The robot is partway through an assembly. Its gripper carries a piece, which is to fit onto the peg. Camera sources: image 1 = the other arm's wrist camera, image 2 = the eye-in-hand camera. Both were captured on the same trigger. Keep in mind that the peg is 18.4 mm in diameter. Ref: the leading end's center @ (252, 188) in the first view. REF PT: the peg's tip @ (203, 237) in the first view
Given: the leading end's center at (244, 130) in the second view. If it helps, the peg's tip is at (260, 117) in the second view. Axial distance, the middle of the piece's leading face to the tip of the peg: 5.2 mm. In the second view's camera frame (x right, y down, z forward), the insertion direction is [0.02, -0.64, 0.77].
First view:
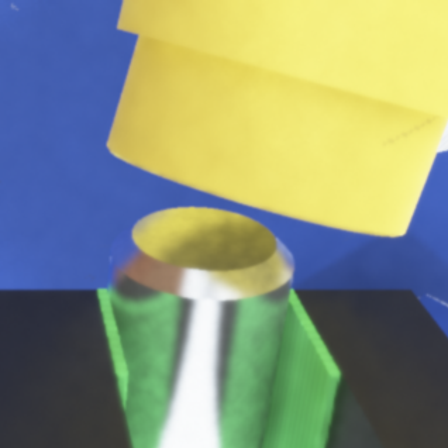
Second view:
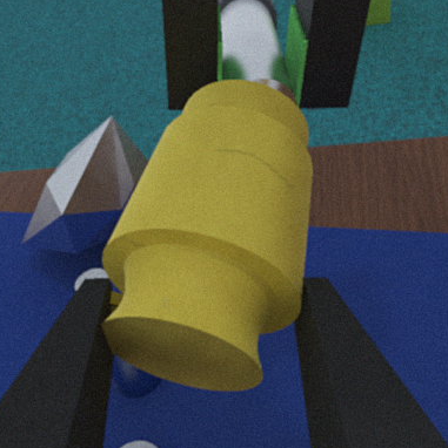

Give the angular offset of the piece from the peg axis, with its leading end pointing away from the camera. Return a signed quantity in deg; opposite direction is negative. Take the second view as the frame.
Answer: -11

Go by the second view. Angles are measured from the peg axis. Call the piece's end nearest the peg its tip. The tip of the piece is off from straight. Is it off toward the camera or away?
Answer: toward

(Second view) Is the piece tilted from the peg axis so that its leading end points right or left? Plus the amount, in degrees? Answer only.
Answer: 17 degrees right

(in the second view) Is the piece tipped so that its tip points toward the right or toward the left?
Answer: Its tip points toward the right.
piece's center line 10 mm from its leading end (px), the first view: (286, 87)
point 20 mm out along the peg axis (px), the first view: (229, 38)
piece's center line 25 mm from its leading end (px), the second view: (220, 214)
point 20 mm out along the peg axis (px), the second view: (268, 164)
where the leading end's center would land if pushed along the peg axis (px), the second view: (242, 119)
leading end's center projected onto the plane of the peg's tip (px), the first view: (244, 236)

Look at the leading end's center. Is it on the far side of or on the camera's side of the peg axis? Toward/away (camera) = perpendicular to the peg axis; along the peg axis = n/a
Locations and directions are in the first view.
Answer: far side
